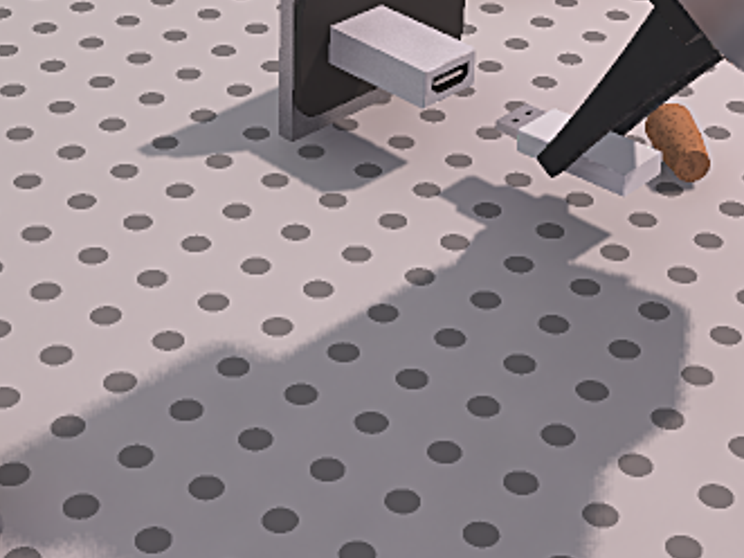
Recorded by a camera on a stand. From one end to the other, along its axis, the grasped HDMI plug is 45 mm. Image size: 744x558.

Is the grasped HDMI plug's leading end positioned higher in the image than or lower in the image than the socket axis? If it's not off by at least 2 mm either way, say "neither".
Lower
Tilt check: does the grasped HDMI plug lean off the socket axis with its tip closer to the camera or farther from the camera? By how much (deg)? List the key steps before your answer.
If it were straight, the grasped HDMI plug would be seen about 57° from end-on
It's seen about 58° from end-on
Its rear end leans 58 - 57 = 1° farther from the camera, so its tip points closer to the camera
=> Closer, 1°
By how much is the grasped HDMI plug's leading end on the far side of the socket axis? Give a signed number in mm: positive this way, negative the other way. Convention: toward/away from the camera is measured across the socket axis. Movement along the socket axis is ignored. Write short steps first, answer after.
Tip at [509, 118], socket at [450, 78]
Gap along the axis ≈ 15.3 mm
Pushed straight in, it lands at [469, 99]
Its miss has a component of 26.1 px farther from the camera
Scale that way ≈ 2.0 px/mm
Offset = 26.1 / 2.0 = 13.0 mm
=> 13.0
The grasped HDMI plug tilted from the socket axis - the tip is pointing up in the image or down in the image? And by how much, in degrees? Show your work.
Tip at [509, 118]
30 mm back along its center line: [596, 154]
If it were straight, that would be at [593, 158]
The difference has a component of 4.9 px up in the image
At about 3.67 px/mm, that's 4.9 / 3.67 = 1.3 mm
Its rear end leans asin(1.3 / 30) = 2° that way, so its tip points down in the image
=> Down, 2°
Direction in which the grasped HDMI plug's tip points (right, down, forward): [-0.75, -0.30, 0.59]
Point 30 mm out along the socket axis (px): [532, 117]
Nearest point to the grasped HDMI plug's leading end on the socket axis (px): [491, 98]
